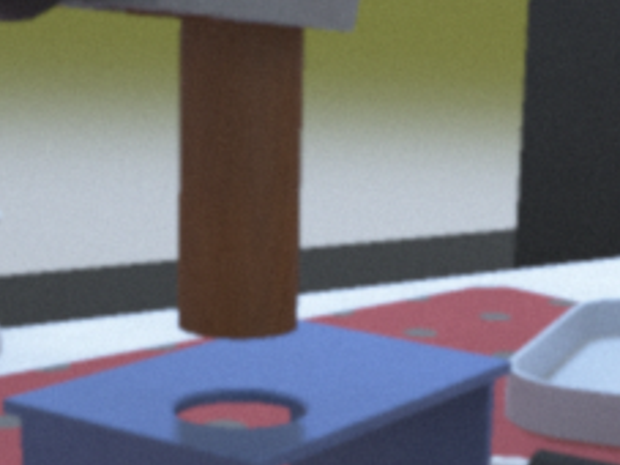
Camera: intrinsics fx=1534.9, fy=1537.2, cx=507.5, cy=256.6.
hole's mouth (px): (240, 406)
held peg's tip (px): (237, 325)
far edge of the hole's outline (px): (241, 388)
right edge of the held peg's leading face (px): (297, 326)
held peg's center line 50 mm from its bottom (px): (241, 91)
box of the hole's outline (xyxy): [173, 388, 307, 426]
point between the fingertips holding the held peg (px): (277, 9)
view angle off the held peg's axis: 77 degrees
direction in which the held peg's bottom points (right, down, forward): [-0.05, 0.98, 0.18]
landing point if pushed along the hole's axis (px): (236, 407)
